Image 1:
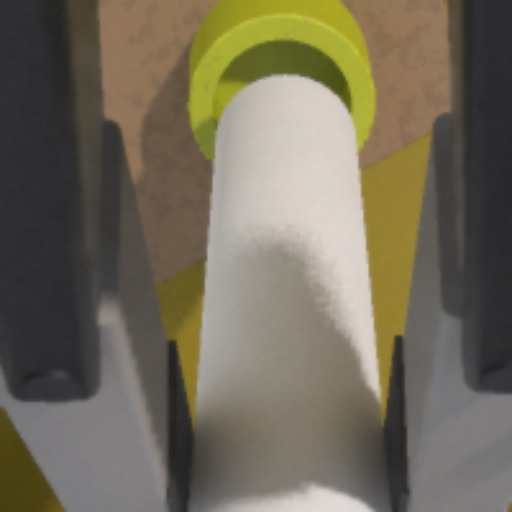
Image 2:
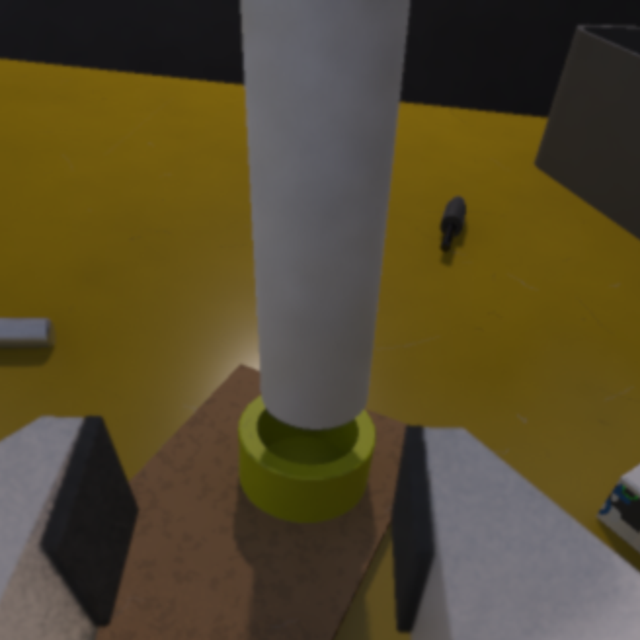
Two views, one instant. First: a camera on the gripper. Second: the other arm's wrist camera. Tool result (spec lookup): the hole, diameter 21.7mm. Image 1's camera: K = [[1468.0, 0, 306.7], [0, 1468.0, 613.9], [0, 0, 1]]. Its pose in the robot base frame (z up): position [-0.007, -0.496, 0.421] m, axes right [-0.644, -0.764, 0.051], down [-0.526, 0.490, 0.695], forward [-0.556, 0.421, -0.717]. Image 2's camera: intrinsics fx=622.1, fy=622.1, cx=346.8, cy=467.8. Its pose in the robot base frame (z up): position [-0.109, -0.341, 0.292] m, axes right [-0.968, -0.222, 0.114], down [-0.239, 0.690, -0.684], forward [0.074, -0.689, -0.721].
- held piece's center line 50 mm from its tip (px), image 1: (287,313)
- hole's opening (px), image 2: (308,427)
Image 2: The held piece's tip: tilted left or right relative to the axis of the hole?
right
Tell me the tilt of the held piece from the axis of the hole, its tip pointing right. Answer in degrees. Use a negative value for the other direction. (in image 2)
3
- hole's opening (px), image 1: (282,108)
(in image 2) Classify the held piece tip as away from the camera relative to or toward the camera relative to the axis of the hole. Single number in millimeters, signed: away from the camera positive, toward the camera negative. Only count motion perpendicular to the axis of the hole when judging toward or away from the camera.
-1
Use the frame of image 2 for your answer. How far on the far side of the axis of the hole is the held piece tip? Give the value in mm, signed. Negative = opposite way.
-1
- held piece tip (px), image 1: (286,144)
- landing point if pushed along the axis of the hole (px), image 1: (283,114)
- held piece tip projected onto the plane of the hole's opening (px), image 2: (311,430)
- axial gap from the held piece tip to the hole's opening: 10 mm
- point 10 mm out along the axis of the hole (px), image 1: (285,138)
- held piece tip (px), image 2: (314,393)
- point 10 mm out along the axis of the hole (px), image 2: (311,391)
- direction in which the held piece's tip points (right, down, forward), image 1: [-0.01, -0.66, 0.75]
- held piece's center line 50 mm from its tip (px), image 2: (322,116)
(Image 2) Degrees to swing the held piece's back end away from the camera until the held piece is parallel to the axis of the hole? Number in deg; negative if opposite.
-1
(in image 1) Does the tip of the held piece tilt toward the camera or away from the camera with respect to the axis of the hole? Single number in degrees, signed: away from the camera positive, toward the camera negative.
3
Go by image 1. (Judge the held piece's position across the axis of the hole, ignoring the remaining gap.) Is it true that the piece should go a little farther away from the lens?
No
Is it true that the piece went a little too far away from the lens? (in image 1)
Yes
